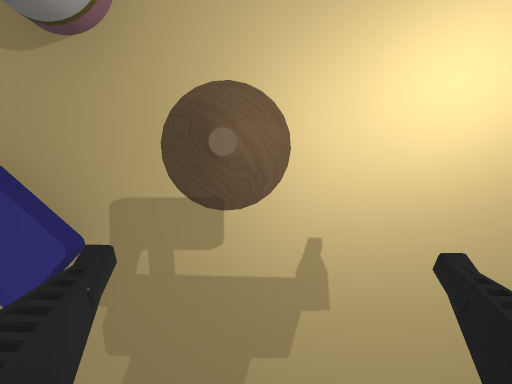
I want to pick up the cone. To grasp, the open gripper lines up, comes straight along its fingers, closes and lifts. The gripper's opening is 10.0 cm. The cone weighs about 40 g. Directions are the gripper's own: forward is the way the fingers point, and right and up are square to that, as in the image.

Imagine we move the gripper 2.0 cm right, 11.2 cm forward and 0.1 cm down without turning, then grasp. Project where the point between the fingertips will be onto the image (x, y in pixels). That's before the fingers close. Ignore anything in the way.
[299, 124]

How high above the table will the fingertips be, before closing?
1.7 cm

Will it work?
No
